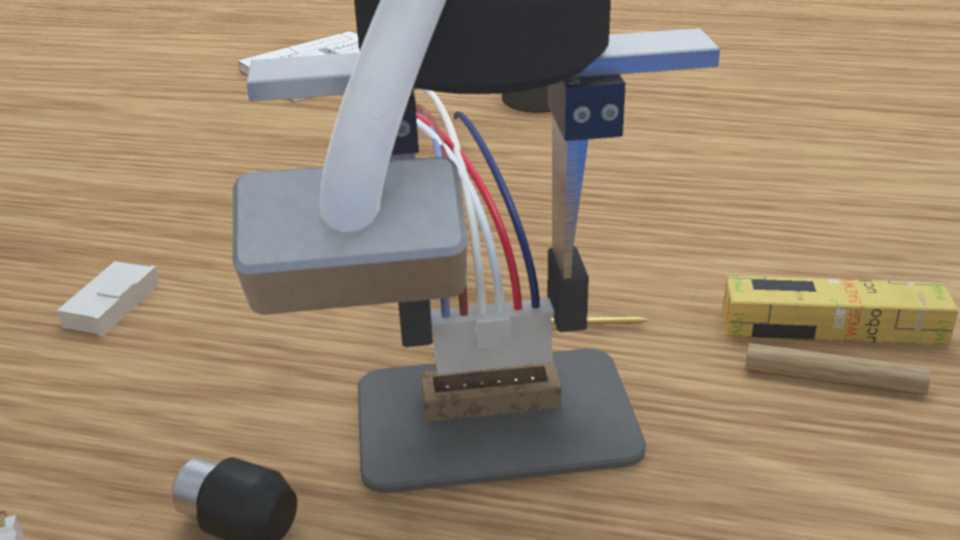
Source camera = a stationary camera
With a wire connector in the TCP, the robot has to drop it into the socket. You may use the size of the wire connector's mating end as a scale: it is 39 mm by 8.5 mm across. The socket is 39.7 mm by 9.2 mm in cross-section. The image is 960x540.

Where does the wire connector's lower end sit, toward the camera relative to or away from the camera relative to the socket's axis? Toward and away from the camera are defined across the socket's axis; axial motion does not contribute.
toward
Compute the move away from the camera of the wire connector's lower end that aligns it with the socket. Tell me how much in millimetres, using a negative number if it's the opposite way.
3
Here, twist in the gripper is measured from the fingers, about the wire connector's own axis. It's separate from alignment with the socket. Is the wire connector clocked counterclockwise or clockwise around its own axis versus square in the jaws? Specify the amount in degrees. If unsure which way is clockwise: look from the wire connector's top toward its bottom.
0°
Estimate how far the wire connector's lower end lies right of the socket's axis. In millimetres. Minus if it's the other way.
1
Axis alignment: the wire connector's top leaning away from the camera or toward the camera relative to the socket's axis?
away
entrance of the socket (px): (490, 378)
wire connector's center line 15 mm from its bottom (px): (491, 324)
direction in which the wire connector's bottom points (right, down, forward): [0.05, 0.87, 0.49]
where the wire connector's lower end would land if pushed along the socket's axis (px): (494, 384)
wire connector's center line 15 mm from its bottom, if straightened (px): (492, 325)
